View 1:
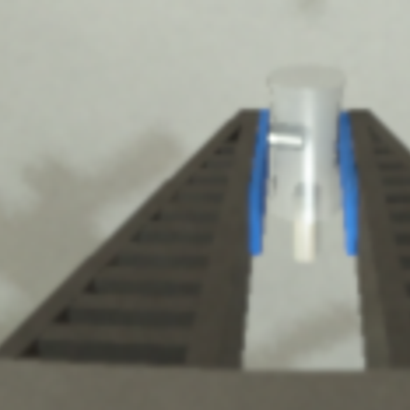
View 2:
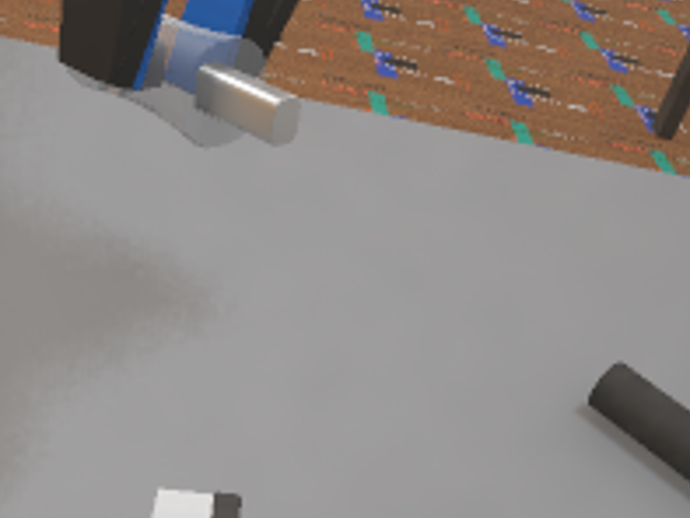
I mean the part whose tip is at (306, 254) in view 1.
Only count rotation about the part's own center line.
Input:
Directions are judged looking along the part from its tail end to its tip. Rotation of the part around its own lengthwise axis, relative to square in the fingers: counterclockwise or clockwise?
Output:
Clockwise
